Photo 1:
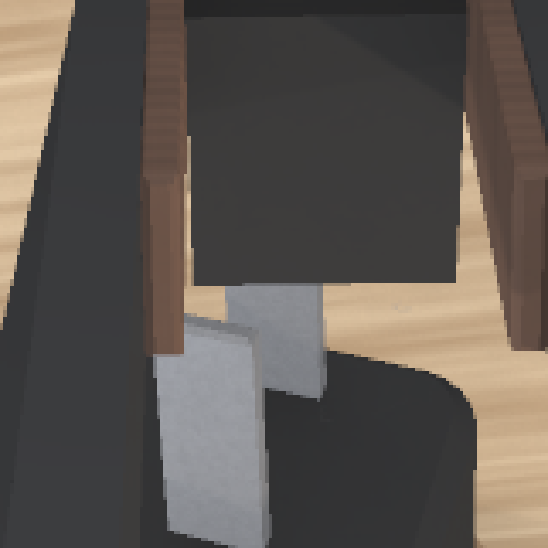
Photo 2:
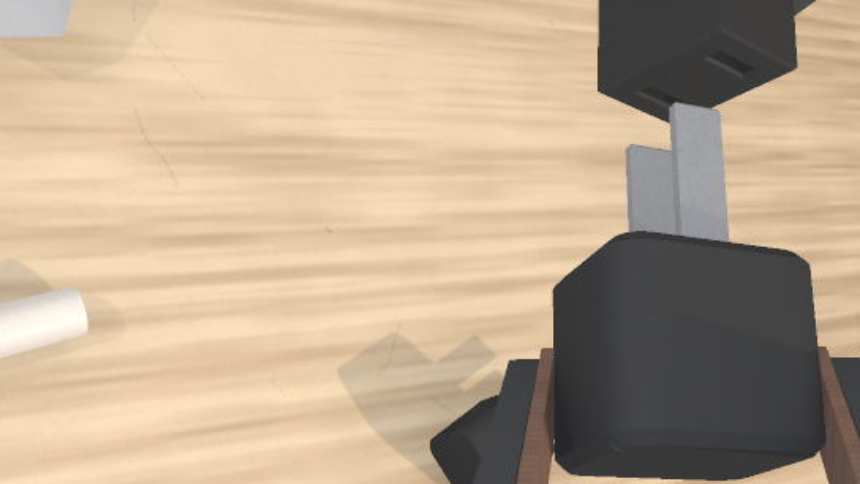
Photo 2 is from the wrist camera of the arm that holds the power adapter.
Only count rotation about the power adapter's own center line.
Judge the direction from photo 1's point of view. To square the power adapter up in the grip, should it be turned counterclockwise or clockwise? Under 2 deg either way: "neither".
clockwise
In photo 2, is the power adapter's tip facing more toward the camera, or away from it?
away
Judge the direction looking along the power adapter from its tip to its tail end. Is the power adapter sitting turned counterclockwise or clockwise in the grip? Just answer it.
counterclockwise
